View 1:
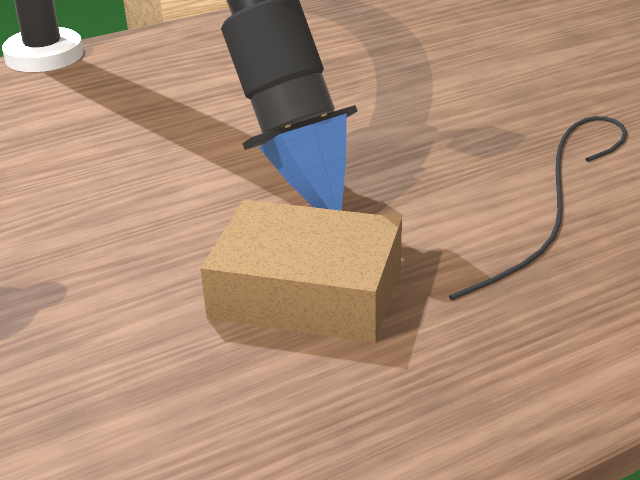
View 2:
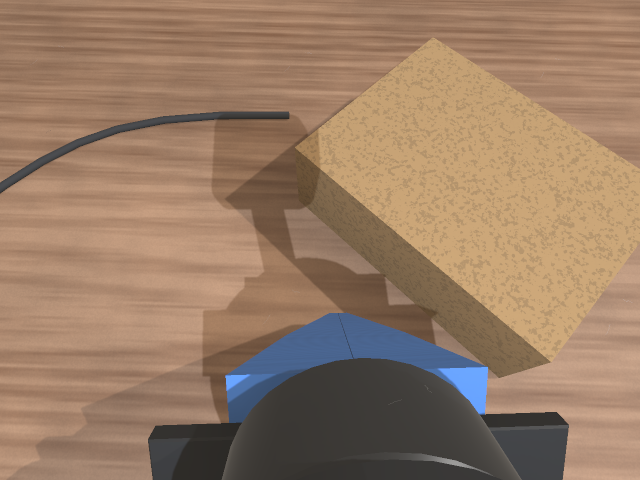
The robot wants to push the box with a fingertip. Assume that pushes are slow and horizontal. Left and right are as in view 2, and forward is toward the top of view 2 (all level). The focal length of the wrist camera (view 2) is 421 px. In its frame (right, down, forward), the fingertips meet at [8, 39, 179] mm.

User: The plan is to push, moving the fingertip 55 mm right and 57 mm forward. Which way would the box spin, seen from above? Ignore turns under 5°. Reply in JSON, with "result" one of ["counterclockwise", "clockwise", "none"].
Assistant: {"result": "none"}

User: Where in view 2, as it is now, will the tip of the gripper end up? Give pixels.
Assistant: [450, 212]

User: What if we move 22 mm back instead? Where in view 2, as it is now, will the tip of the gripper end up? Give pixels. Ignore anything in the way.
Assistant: [339, 385]

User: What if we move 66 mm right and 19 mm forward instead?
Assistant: [484, 288]

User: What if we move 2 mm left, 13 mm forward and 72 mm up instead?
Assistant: [341, 230]

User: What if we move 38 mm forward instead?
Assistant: [336, 249]

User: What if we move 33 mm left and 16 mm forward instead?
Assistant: [263, 294]

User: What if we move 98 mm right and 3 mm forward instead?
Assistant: [566, 324]
